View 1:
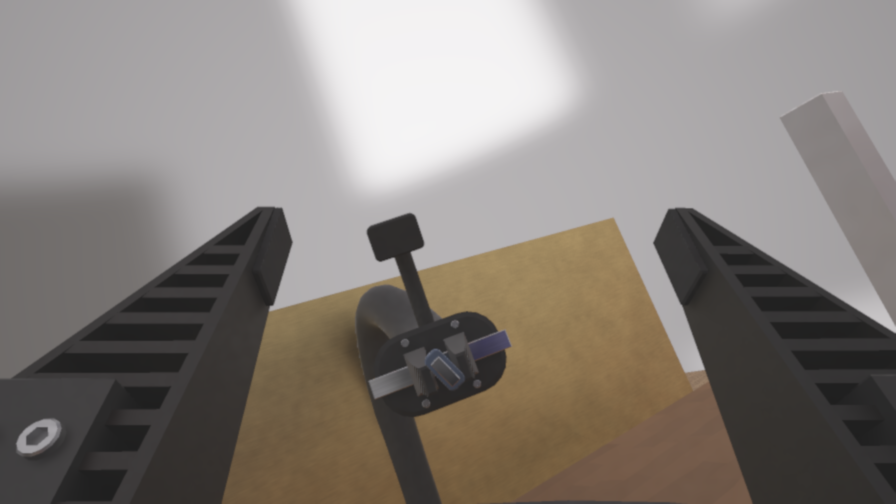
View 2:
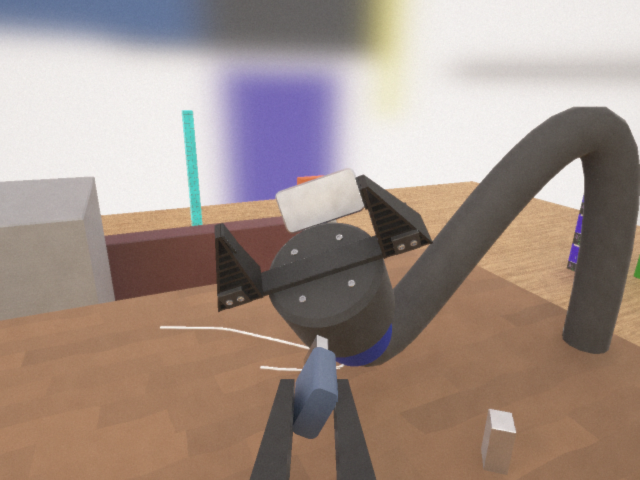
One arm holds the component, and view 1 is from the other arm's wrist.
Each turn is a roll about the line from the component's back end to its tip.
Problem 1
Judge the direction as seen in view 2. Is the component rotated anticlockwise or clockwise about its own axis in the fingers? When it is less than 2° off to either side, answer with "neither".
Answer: Clockwise
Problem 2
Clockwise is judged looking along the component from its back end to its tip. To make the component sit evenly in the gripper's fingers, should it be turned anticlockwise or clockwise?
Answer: Anticlockwise
